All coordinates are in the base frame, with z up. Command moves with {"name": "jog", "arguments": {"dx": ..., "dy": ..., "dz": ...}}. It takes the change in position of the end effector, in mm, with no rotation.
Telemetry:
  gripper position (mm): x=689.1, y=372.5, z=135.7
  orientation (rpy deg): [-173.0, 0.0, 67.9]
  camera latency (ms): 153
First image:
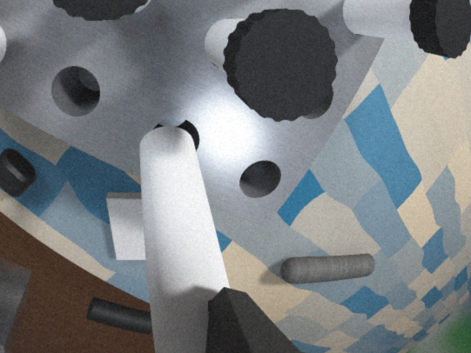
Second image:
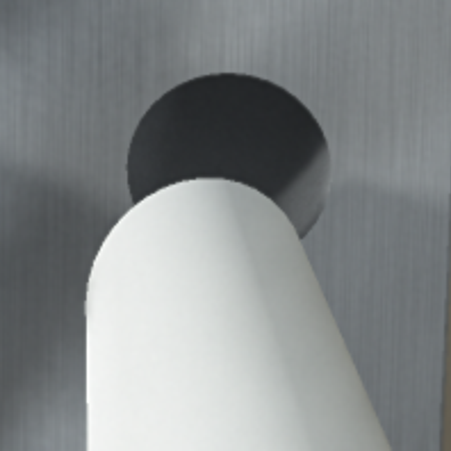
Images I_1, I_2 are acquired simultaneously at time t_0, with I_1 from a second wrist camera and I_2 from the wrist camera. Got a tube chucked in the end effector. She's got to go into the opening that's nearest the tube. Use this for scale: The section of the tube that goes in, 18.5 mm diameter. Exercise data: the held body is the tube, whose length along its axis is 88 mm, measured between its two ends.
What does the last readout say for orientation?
[-173.0, 0.0, 67.9]
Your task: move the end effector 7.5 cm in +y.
{"name": "jog", "arguments": {"dx": 0.0, "dy": 75.0, "dz": 0.0}}
